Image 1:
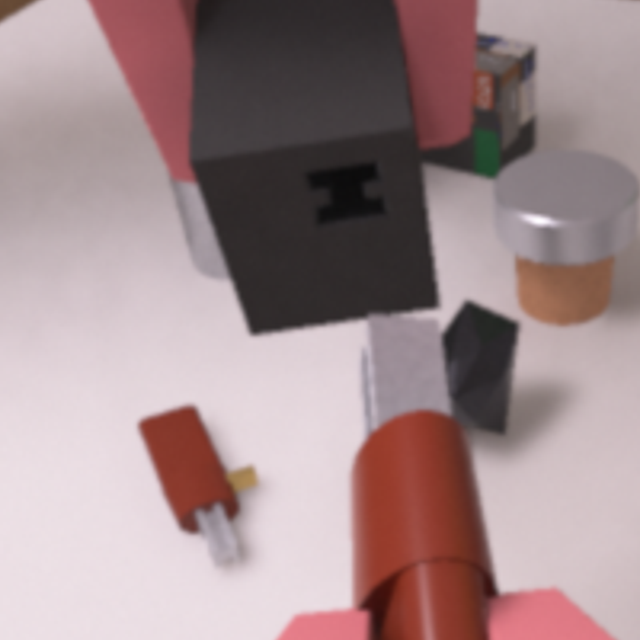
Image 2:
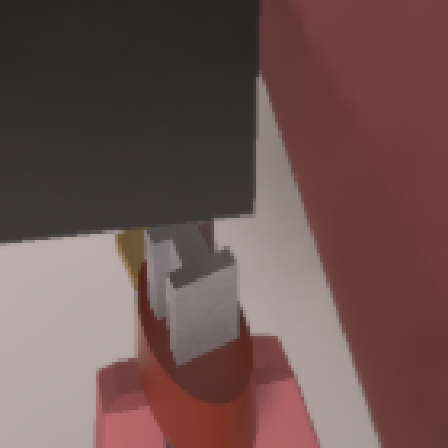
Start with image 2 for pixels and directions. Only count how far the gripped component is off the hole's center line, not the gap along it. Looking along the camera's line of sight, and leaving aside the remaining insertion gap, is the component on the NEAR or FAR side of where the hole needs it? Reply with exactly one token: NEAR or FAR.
FAR

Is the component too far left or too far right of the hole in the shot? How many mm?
Right, 4 mm

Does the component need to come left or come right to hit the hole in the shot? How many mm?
Left, 4 mm
